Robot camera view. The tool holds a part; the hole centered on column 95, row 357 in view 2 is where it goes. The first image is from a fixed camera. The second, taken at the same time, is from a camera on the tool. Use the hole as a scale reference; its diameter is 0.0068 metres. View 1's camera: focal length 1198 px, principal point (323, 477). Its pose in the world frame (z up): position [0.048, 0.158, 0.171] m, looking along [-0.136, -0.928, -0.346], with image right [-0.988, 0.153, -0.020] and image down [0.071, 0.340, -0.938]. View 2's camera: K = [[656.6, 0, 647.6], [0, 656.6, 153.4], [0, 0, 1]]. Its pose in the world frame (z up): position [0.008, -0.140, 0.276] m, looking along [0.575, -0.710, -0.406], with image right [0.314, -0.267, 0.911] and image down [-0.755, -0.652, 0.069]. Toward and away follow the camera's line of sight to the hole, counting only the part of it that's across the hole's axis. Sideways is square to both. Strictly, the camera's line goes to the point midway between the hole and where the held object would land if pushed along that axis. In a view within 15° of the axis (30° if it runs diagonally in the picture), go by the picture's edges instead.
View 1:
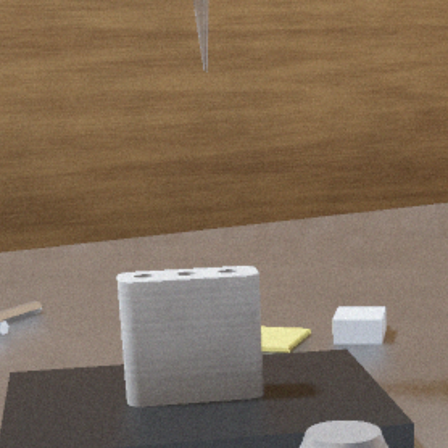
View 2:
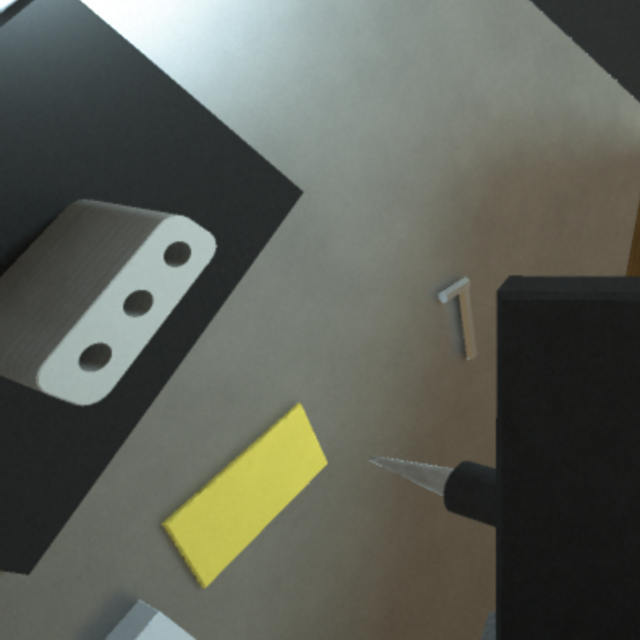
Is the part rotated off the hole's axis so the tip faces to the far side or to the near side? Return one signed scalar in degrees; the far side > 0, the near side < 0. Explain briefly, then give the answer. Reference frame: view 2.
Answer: If it were straight, the part would be seen about 50° from end-on
It's seen about 48° from end-on
Its back end leans 50 - 48 = 2° to the near side, so its tip points to the far side
Answer: +2
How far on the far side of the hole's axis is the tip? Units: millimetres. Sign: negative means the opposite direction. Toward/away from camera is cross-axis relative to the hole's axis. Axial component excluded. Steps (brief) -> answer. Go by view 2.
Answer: View 2: tip at (371, 458), hole at (95, 357)
View 1: tip at (205, 71), hole at (227, 271)
Let g be the gap along the axis, d the offset away from view 2's camera, and s the offset downward in view 2
s ≈ 1.1 mm
In view 2 it looks 59.0 mm out along the axis: 0.52 g + 0.86 d = 59.0
In view 1 it looks 67.9 mm out along the axis: 0.98 g + 0.18 d + 0.03 s = 67.9
Solving: g = 63.7 mm, d = 30.1 mm
Answer: +30.1
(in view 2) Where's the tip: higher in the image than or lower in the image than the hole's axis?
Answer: Lower
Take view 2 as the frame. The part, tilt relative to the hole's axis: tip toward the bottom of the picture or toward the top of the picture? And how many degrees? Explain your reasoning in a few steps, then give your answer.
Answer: Tip at (371, 458)
30 mm back along its center line: (472, 490)
If it were straight, that would be at (474, 494)
The difference has a component of 3.2 px toward the top of the picture
At about 5.38 px/mm, that's 3.2 / 5.38 = 0.6 mm
Its back end leans asin(0.6 / 30) = 1° that way, so its tip points toward the bottom of the picture
Answer: 1° down
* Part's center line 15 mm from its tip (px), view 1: (202, 25)
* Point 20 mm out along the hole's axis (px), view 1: (224, 211)
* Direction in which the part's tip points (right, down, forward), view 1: [0.03, 0.92, 0.39]
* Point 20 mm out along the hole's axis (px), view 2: (146, 374)
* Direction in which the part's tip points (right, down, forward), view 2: [-0.90, -0.03, 0.43]
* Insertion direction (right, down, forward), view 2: [-0.91, -0.07, 0.41]
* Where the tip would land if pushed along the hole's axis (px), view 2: (199, 398)
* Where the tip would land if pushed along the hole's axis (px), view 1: (215, 256)
